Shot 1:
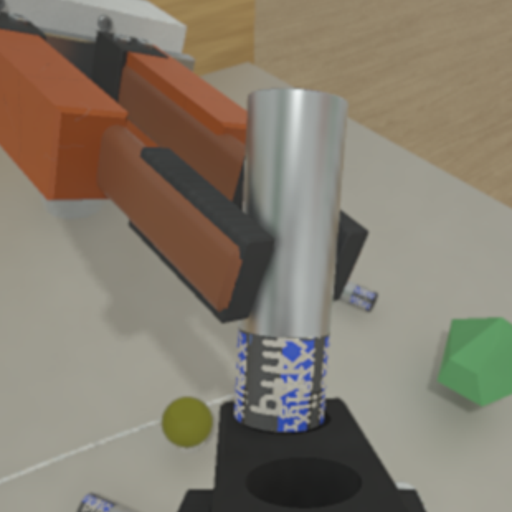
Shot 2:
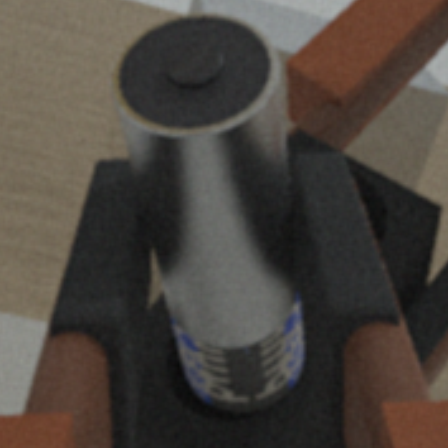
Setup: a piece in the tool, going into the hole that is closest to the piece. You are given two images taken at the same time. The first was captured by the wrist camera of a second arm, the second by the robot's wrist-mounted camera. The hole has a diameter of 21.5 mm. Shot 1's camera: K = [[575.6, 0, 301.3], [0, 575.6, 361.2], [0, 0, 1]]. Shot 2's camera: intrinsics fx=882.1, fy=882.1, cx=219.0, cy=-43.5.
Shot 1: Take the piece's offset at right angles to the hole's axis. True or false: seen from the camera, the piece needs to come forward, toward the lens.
False
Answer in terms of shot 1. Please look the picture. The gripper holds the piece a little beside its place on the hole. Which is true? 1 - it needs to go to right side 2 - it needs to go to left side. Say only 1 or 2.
1
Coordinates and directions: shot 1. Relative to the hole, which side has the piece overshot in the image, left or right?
Left
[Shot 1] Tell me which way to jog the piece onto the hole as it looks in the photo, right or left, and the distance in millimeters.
Right, 1.8 millimeters
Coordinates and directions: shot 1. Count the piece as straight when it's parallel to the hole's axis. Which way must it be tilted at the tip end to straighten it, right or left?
right
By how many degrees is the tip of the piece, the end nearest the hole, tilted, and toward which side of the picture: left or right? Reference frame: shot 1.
4° to the left
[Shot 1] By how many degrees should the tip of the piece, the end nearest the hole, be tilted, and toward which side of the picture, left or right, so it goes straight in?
4° to the right
